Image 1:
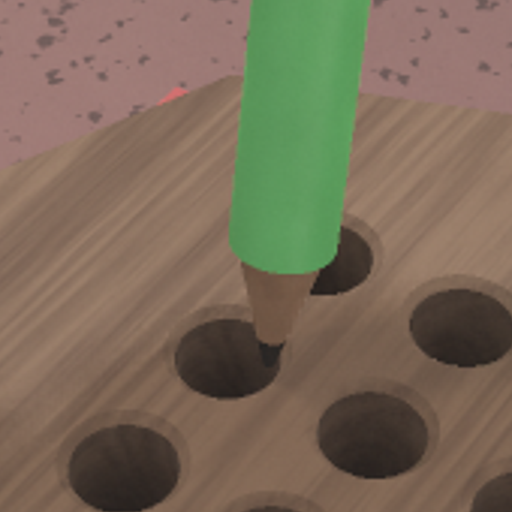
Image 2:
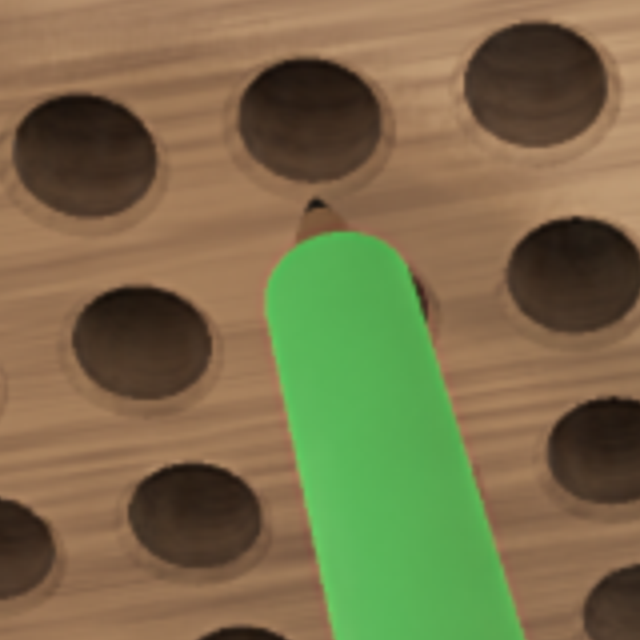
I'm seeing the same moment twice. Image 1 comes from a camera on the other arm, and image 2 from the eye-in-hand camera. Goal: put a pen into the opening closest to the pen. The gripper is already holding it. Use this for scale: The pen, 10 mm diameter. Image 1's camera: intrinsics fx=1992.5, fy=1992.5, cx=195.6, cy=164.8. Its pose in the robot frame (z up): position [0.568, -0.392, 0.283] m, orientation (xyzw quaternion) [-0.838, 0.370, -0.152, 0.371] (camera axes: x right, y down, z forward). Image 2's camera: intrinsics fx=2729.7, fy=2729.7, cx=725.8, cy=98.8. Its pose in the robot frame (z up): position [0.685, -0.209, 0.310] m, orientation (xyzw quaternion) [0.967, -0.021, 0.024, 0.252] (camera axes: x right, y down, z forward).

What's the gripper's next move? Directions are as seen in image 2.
Swing the pen's tail end 10° left and 6° farther from the camera, pivoting on its leading end. Move the pen 1.2 mm left and 5.0 mm closer to the camera. Then guide it straight in.
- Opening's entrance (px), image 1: (227, 351)
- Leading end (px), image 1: (268, 364)
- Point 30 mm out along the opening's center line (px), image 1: (224, 117)
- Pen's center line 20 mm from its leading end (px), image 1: (289, 187)
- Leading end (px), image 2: (314, 204)
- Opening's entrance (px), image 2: (308, 128)
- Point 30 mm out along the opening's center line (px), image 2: (272, 368)
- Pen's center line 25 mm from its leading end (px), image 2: (360, 379)
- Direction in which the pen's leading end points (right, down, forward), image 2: [-0.25, -0.42, 0.87]
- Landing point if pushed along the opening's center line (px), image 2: (316, 190)
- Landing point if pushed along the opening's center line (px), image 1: (268, 378)
